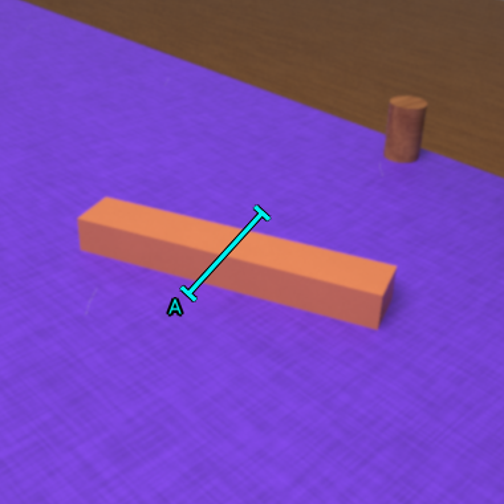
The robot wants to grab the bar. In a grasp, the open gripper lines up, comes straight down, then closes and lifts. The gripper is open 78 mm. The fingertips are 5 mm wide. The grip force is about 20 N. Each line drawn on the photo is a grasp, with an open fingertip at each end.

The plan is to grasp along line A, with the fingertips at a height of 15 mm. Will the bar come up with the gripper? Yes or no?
Yes
